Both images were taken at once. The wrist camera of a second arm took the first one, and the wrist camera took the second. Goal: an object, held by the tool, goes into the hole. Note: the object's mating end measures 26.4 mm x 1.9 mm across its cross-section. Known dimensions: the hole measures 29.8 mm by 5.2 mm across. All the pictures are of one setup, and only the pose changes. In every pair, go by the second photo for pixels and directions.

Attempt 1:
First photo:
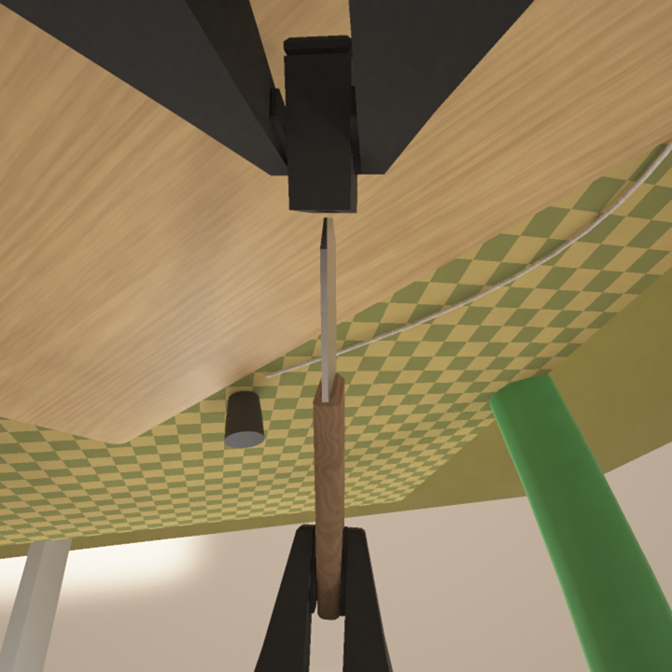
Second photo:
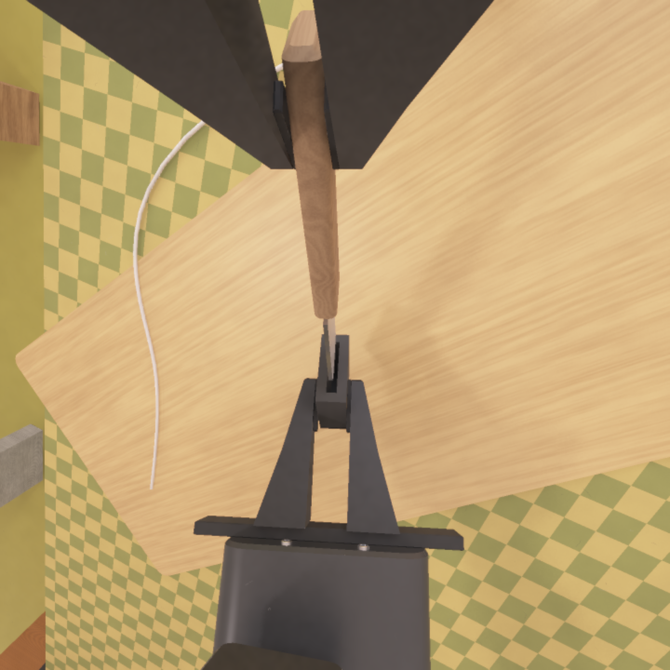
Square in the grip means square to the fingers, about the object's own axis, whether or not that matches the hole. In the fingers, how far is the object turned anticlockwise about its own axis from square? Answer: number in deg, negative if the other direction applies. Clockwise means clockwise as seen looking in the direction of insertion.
0

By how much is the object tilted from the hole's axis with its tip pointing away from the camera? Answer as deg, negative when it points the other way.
0

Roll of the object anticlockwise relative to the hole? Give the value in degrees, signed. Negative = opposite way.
0

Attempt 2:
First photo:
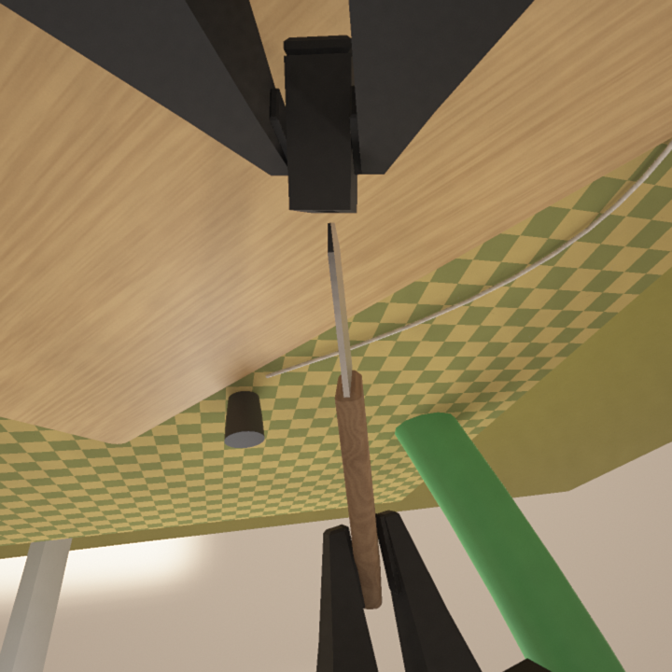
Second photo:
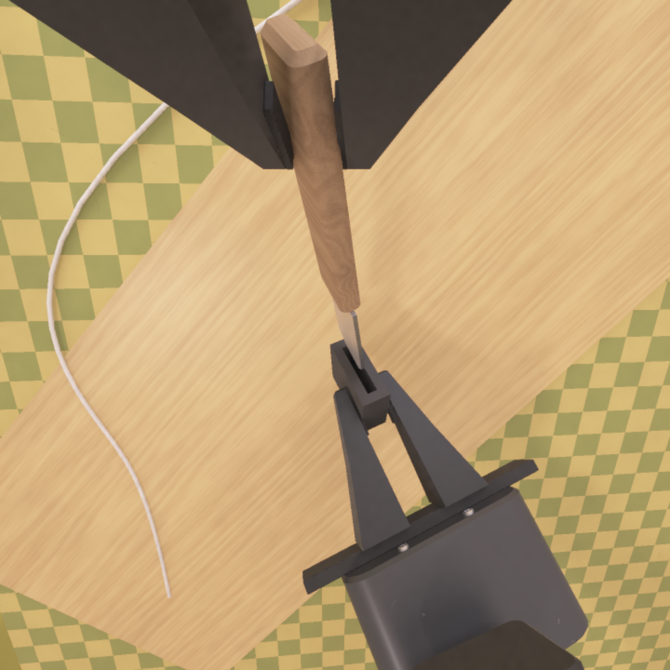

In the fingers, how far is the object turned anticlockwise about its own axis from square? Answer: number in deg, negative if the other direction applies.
27

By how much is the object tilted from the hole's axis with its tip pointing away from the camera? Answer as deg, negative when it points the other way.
3

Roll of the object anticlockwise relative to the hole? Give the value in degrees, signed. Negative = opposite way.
-1

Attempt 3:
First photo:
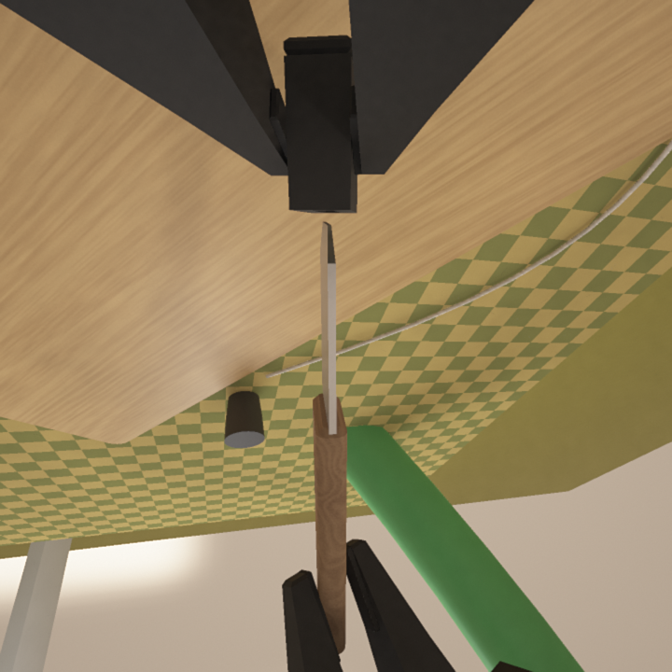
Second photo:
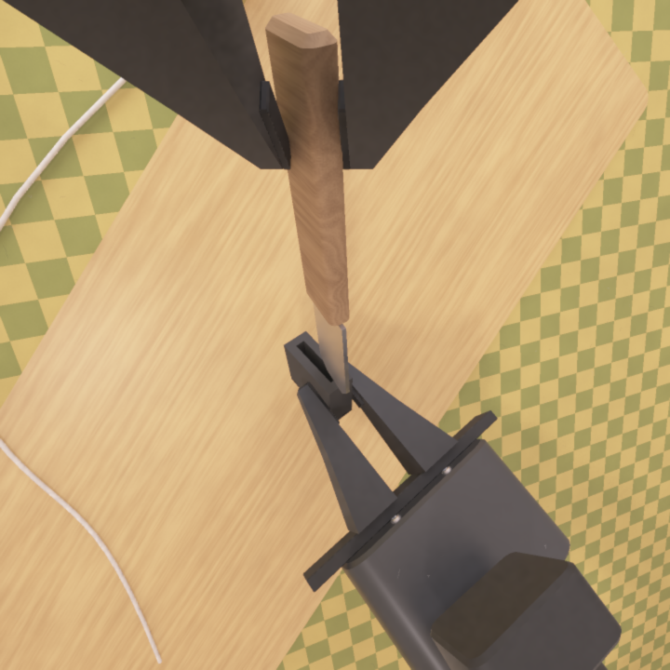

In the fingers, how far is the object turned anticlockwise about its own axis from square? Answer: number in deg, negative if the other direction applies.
31

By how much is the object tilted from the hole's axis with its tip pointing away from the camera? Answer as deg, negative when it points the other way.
-2

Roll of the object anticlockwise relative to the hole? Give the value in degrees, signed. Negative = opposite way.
-11

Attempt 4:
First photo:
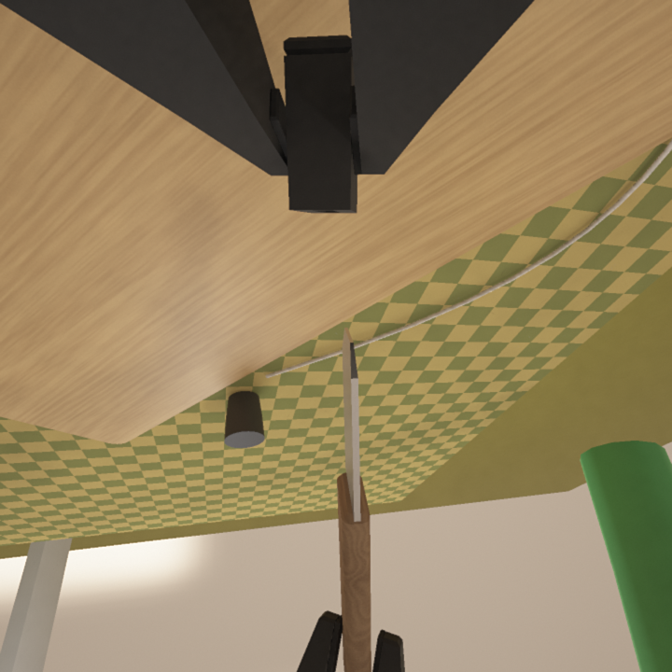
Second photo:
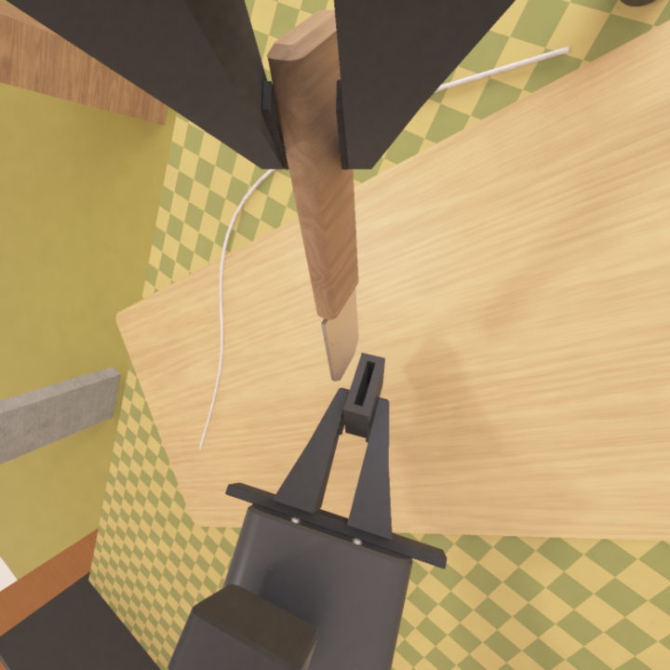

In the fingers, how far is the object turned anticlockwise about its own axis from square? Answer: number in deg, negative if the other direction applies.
-24

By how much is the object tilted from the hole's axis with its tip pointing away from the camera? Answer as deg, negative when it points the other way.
-1

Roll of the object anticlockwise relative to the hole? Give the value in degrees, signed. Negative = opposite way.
-9

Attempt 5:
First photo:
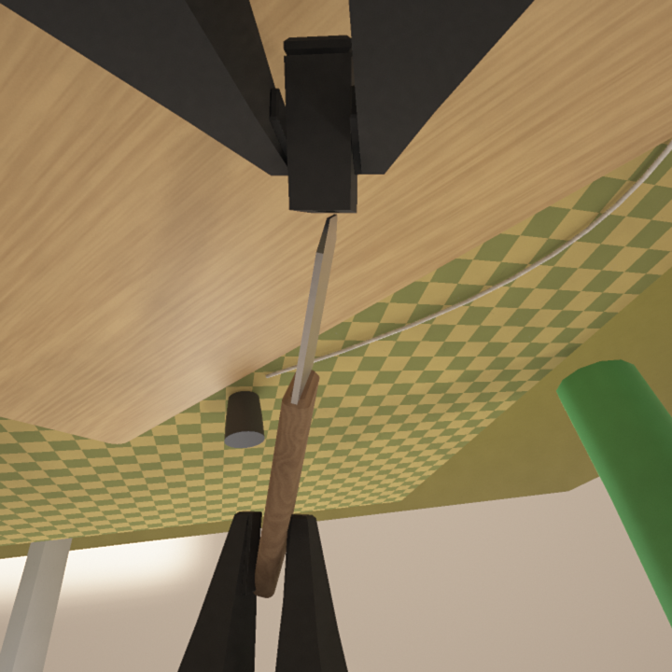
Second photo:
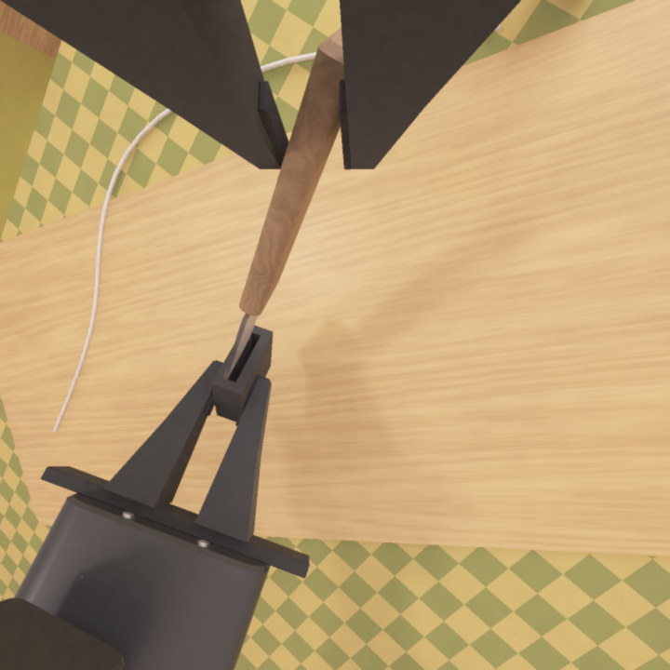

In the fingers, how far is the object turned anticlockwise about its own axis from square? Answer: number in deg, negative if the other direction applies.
-11

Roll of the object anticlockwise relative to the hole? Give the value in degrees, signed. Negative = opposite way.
1

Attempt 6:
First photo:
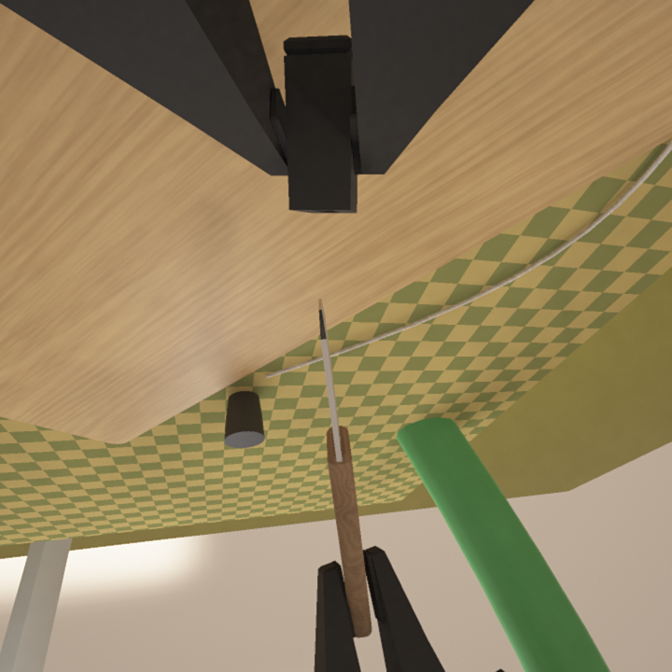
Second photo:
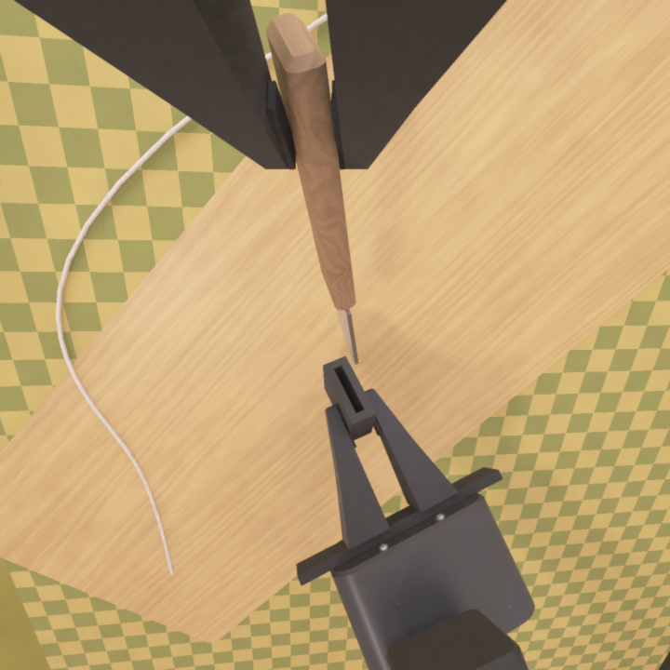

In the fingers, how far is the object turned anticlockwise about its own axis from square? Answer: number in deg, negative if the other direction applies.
20

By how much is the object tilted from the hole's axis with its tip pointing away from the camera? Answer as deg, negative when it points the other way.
1

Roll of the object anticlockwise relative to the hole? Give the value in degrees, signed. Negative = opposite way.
-7
